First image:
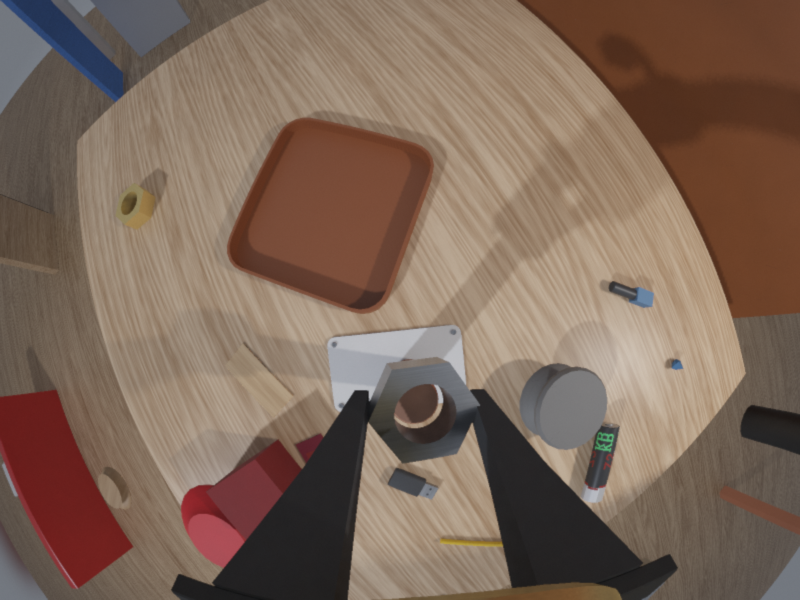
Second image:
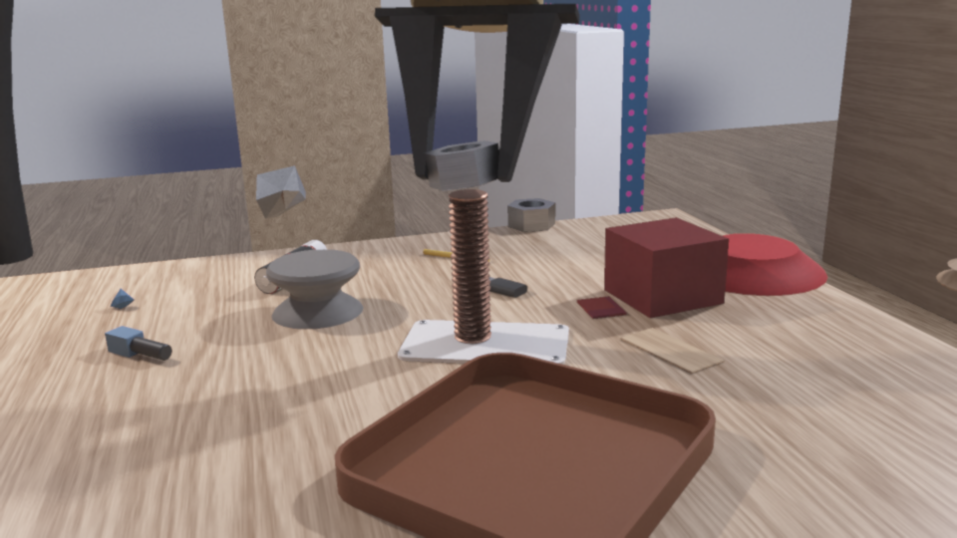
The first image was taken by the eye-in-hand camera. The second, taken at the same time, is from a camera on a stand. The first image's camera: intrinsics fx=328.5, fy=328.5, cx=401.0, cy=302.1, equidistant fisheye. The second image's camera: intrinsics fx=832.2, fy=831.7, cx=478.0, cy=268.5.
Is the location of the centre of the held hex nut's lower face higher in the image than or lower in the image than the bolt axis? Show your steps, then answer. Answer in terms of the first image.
Leading end at [416, 402], bolt at [414, 400]
Gap along the axis ≈ 6.9 mm
Pushed straight on, it lands at [415, 399]
Its miss has a component of 1.7 px up in the image
Scale that way ≈ 2.08 px/mm
Offset = 1.7 / 2.08 = 0.8 mm
Final answer: Higher
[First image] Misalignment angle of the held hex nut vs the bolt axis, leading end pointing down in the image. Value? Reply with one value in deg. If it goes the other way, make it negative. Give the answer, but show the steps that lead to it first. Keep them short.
Leading end at [416, 402]
20 mm back along its center line: [425, 414]
If it were straight, that would be at [418, 413]
The difference has a component of 1.2 px down in the image
At about 2.48 px/mm, that's 1.2 / 2.48 = 0.5 mm
Its rear end leans asin(0.5 / 20) = 1° that way, so its leading end points up in the image
Final answer: -1
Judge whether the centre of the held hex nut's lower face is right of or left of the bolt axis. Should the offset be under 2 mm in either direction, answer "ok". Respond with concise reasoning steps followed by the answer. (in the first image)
Leading end at [416, 402], bolt at [414, 400]
Gap along the axis ≈ 6.9 mm
Pushed straight on, it lands at [415, 399]
Its miss has a component of 1.4 px right
Scale that way ≈ 2.16 px/mm
Offset = 1.4 / 2.16 = 0.6 mm
Final answer: ok
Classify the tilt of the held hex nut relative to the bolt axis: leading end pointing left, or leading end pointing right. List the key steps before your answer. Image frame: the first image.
Leading end at [416, 402]
20 mm back along its center line: [425, 414]
If it were straight, that would be at [418, 413]
The difference has a component of 7.3 px right
At about 2.61 px/mm, that's 7.3 / 2.61 = 2.8 mm
Its rear end leans asin(2.8 / 20) = 8° that way, so its leading end points left
Final answer: Left
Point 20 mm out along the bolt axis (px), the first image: [416, 411]
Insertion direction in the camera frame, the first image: [0.00, 0.08, 1.00]
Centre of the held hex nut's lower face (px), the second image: [466, 182]
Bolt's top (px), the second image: [468, 193]
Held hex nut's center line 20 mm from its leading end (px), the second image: [460, 148]
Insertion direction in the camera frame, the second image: [0.03, 0.94, 0.33]
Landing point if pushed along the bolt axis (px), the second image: [466, 193]
